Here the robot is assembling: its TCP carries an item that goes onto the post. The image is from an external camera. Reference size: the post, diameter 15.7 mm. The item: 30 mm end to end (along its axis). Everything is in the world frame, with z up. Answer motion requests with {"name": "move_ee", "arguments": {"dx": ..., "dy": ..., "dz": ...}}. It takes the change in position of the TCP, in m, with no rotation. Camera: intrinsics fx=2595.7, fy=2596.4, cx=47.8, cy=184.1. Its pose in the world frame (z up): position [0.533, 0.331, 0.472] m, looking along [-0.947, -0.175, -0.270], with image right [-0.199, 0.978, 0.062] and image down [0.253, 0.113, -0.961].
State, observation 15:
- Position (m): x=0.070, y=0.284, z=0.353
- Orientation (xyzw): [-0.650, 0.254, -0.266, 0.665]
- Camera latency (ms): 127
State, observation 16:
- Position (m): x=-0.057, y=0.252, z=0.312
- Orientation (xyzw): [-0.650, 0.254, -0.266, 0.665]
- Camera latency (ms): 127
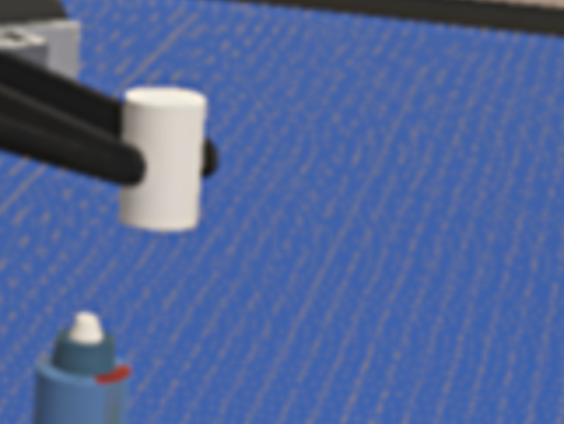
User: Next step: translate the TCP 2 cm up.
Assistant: {"name": "move_ee", "arguments": {"dx": 0.000, "dy": 0.000, "dz": 0.020}}
